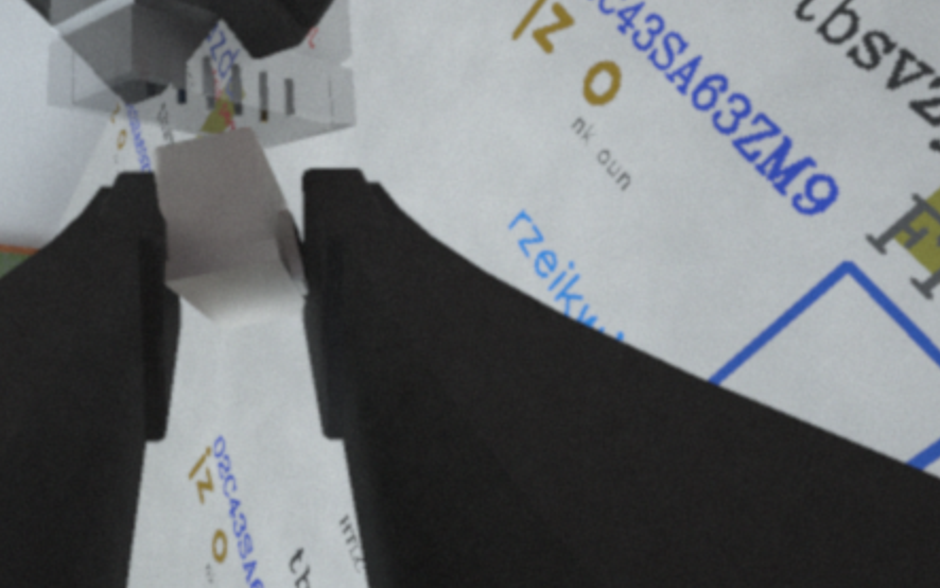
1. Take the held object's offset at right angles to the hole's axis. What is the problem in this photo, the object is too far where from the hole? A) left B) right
B

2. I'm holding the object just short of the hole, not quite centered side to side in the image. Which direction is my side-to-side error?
Rightward.

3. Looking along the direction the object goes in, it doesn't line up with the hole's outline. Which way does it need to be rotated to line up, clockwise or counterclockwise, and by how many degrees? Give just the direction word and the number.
counterclockwise 37.4

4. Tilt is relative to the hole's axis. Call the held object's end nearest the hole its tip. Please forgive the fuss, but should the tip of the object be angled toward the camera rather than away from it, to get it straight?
Yes

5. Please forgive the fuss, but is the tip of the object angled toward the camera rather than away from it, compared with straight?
No

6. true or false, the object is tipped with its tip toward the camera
false

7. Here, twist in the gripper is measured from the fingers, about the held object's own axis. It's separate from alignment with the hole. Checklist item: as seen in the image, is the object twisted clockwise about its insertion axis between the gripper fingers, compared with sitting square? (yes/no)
No

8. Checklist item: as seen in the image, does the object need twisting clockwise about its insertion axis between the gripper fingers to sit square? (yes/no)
Yes

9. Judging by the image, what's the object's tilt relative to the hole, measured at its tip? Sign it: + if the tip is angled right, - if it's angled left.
-8.1°

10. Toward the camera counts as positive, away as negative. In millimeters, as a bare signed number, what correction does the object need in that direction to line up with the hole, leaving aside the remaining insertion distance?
9.7
